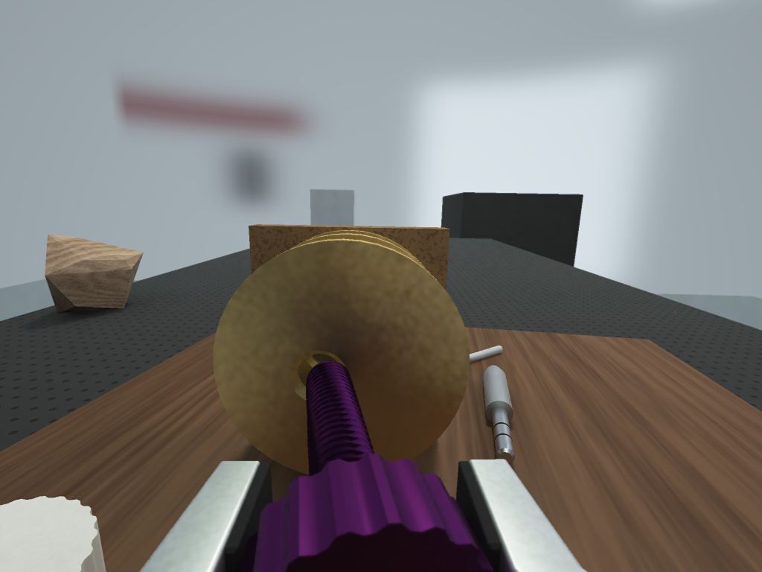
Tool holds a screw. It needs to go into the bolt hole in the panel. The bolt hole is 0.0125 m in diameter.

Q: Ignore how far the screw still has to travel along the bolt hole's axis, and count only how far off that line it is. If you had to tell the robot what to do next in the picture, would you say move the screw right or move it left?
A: I'd say move it left.

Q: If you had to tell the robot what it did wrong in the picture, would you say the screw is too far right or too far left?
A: I'd say it's too far right.

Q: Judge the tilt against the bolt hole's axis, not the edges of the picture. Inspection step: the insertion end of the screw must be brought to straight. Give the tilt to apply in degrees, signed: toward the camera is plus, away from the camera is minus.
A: 4°

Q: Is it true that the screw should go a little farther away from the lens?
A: Yes

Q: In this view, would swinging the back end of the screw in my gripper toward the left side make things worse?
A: No

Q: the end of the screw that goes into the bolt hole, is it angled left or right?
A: left

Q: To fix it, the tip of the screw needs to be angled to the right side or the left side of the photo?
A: It needs to be angled to the right side.
